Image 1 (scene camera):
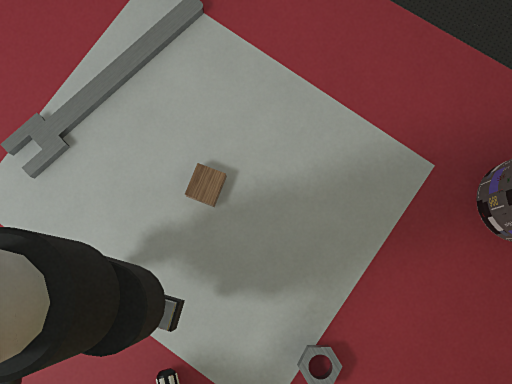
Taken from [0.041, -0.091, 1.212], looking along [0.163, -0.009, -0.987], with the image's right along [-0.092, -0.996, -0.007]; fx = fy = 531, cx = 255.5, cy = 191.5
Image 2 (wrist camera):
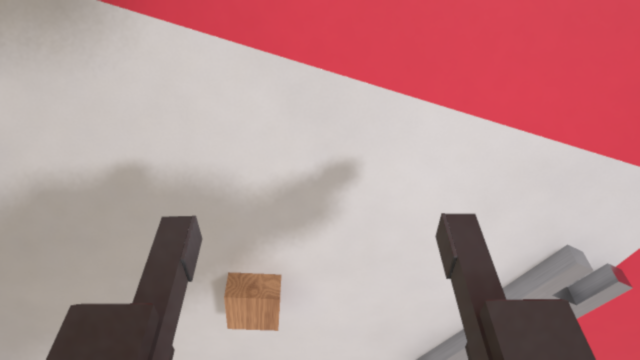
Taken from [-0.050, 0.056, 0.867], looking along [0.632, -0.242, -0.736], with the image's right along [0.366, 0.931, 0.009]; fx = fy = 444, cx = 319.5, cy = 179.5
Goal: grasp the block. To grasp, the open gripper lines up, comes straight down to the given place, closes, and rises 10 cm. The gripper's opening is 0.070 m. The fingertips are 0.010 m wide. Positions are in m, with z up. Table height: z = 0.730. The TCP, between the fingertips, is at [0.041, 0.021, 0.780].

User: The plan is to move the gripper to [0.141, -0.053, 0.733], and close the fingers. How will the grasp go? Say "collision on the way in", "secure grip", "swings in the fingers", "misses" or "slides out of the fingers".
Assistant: secure grip
